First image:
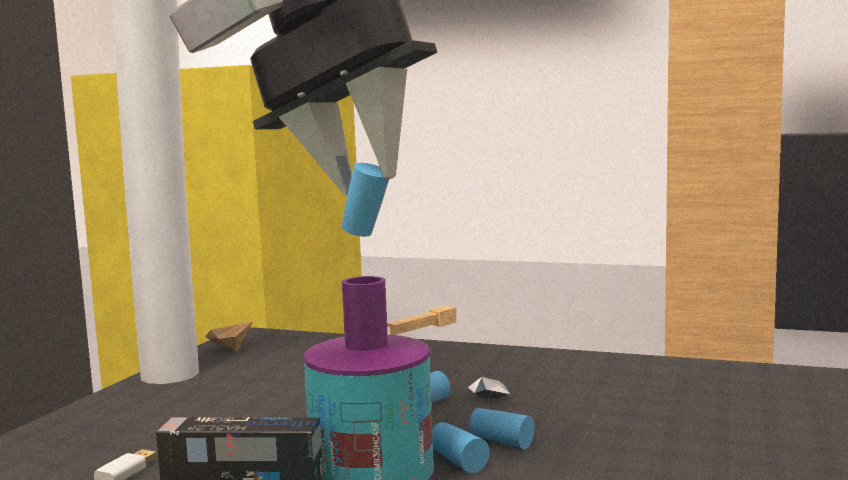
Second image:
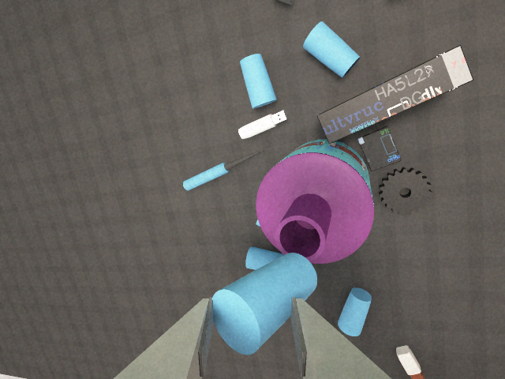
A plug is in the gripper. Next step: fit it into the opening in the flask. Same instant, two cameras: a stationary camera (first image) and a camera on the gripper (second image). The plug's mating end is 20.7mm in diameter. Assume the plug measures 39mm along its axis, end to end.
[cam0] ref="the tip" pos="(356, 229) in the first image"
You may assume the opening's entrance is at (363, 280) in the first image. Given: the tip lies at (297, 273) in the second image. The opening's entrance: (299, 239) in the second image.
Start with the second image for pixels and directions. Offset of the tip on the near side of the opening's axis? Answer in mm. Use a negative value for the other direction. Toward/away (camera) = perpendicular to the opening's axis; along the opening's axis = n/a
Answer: -0.2
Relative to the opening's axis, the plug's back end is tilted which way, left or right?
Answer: left
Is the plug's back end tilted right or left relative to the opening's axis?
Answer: left
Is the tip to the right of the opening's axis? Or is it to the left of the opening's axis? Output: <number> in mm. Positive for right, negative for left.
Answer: 4.7
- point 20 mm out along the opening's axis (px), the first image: (362, 247)
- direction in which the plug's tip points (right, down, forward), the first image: [-0.27, 0.89, 0.36]
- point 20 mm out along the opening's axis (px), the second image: (291, 257)
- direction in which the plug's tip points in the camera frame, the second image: [0.64, -0.19, 0.74]
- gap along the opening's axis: 30.1 mm
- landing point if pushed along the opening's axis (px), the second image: (308, 243)
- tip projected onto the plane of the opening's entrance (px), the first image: (359, 279)
